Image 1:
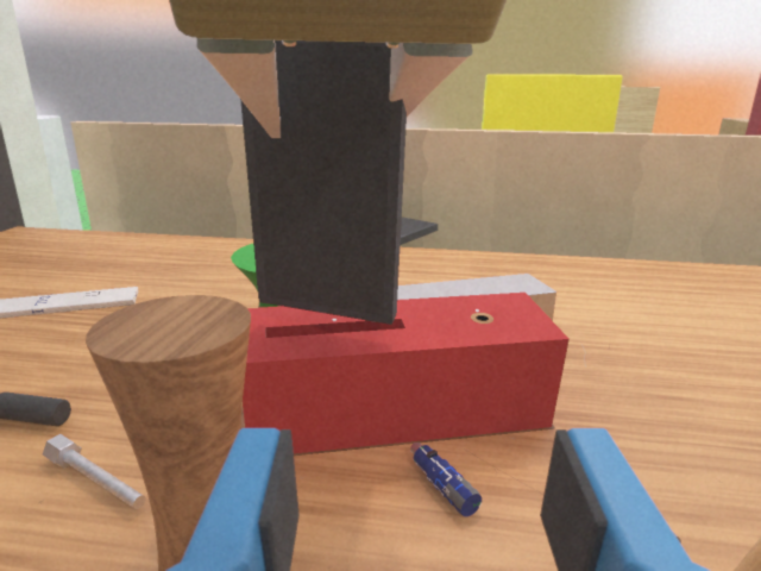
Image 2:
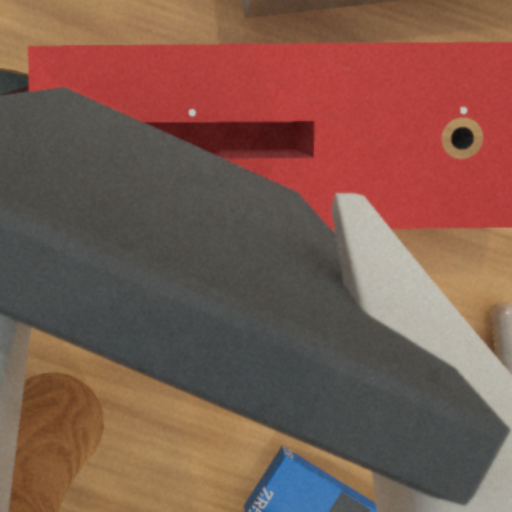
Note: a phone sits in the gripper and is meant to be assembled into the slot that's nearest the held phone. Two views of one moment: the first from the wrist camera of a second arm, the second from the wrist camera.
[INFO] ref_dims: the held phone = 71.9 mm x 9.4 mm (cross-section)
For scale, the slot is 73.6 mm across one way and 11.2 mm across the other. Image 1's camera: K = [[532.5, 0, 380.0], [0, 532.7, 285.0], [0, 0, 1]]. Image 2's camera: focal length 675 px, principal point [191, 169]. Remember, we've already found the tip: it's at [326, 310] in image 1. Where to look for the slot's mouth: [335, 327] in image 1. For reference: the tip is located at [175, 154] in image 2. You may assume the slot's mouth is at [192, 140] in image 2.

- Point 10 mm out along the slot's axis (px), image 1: [335, 311]
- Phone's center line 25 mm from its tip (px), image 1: [325, 266]
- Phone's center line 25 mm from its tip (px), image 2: [173, 167]
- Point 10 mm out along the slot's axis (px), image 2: [192, 142]
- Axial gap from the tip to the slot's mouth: 0.0128 m
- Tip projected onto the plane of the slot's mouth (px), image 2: [176, 151]
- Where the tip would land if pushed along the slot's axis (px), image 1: [327, 331]
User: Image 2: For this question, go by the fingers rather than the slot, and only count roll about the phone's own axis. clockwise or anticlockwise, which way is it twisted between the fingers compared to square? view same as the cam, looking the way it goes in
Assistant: clockwise
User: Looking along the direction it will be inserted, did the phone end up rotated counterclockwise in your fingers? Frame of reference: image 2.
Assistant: No
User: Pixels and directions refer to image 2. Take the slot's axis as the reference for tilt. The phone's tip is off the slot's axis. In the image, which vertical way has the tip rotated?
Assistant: Up
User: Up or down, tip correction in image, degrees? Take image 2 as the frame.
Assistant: Down 3°
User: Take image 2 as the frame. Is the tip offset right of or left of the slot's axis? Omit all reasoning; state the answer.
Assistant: Left
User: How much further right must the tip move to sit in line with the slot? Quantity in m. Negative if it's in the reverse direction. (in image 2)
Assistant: +0.0048
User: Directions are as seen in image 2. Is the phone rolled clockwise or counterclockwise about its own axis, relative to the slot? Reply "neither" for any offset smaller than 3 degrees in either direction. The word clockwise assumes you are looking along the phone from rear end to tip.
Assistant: Clockwise
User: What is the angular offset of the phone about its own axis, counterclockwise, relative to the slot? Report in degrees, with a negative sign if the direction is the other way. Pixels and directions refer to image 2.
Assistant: -25
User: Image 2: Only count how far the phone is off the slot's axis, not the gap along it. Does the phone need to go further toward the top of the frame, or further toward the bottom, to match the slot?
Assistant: Further toward the top
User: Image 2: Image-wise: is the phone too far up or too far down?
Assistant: Too far down
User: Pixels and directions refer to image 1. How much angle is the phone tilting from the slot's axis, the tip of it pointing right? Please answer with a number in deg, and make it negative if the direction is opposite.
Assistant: 0
